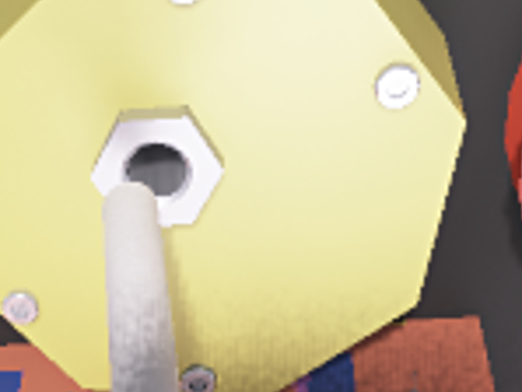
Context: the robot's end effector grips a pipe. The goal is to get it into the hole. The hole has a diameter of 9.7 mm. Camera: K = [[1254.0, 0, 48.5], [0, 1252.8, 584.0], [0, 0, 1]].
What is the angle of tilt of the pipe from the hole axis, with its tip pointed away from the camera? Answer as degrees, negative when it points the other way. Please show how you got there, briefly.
If it were straight, the pipe would be seen about 31° from end-on
It's seen about 26° from end-on
Its back end leans 31 - 26 = 5° toward the camera, so its tip points away from the camera
Answer: 5
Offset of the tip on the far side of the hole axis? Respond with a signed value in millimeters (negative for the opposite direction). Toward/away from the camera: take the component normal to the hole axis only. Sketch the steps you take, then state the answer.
Tip at [129, 208], hole at [156, 174]
Gap along the axis ≈ 15.5 mm
Pushed straight in, it lands at [135, 157]
Its miss has a component of 15.5 px toward the camera
Scale that way ≈ 5.75 px/mm
Offset = 15.5 / 5.75 = 2.7 mm
Answer: -2.7
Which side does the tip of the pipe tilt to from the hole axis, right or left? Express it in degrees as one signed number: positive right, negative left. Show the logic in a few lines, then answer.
Tip at [129, 208]
30 mm back along its center line: [138, 309]
If it were straight, that would be at [117, 325]
The difference has a component of 20.0 px right
At about 7.41 px/mm, that's 20.0 / 7.41 = 2.7 mm
Its back end leans asin(2.7 / 30) = 5° that way, so its tip points left
Answer: -5
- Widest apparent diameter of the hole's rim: 60 px
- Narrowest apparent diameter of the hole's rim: 55 px
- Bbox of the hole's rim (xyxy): [126, 146, 186, 201]
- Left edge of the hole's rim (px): [126, 172]
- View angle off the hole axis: 29°
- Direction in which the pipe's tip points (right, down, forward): [0.01, -0.68, 0.74]
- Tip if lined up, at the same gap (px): [152, 226]
